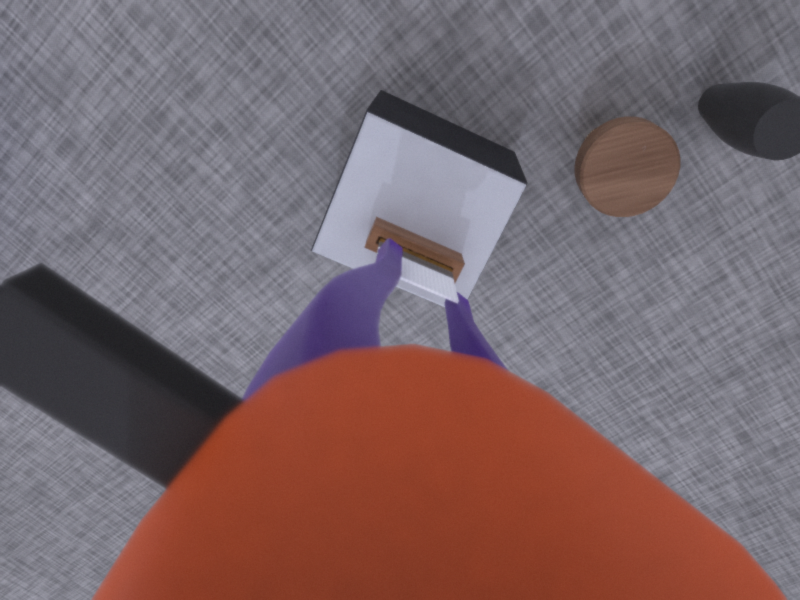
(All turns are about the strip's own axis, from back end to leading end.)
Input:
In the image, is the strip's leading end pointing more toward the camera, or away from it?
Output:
Away
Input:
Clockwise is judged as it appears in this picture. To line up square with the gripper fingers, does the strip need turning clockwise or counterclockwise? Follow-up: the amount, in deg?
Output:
15° clockwise
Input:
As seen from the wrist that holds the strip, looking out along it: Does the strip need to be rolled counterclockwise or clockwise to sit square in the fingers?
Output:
Clockwise
